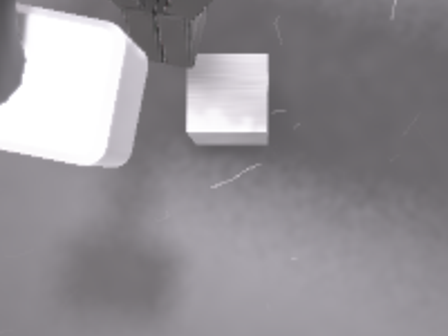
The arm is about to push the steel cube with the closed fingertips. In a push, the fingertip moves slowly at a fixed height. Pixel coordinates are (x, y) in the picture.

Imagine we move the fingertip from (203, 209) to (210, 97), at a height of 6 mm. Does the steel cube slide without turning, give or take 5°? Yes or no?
No
